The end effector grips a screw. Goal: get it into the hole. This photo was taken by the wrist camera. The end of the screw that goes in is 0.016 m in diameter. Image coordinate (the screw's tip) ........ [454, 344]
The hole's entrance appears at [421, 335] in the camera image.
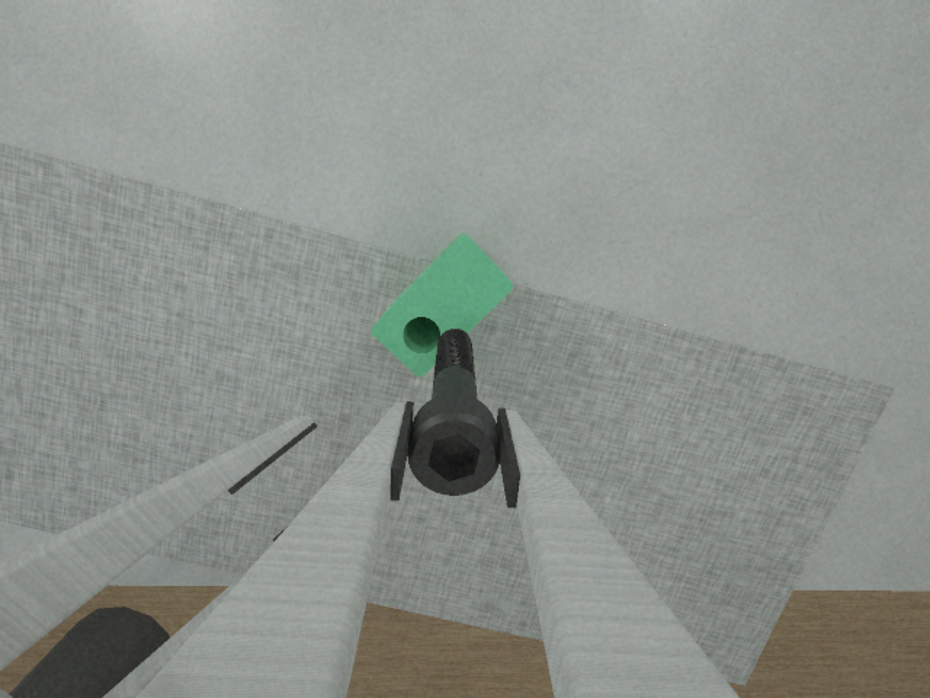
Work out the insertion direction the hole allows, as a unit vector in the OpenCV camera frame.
[-0.01, -0.25, 0.97]
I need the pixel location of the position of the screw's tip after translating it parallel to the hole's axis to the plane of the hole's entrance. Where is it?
[454, 341]
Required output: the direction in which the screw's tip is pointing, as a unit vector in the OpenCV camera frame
[-0.02, -0.30, 0.95]
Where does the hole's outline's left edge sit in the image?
[403, 335]
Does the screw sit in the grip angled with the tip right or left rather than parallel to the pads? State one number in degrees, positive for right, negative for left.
0
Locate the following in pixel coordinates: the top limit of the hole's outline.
[421, 316]
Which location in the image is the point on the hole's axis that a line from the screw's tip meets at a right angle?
[420, 338]
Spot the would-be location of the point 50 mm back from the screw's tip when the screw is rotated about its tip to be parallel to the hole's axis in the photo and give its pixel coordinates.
[453, 377]
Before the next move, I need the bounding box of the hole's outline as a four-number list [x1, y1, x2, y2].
[403, 317, 440, 353]
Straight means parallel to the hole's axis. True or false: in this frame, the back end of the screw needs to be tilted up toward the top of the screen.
True
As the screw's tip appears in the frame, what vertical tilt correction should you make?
Tip tilted down
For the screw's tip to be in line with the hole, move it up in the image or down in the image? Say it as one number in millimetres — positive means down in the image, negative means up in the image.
-2.9
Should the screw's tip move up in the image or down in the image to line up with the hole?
up
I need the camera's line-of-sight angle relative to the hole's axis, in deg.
13°
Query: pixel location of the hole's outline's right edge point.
[440, 335]
